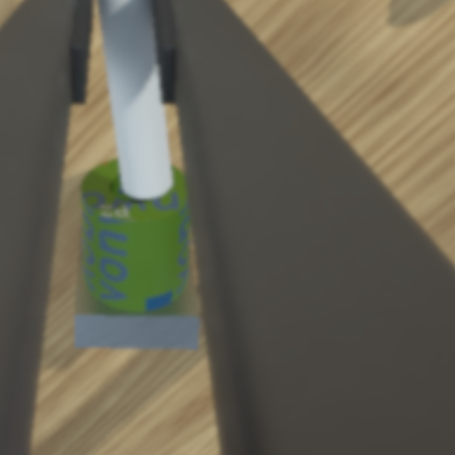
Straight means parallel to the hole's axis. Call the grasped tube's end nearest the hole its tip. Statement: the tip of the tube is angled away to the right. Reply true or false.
true
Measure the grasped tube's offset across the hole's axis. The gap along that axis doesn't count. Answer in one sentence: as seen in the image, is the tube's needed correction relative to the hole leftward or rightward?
Its needed correction is leftward.
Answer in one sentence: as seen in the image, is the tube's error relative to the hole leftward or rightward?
Its error is rightward.
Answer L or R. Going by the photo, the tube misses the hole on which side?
R
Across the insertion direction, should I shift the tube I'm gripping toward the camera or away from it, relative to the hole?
I should shift it away from the camera.
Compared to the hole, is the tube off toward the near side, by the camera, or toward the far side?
Toward the near side, 11.8 mm.
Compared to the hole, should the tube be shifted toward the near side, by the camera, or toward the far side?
Toward the far side, 11.8 mm.
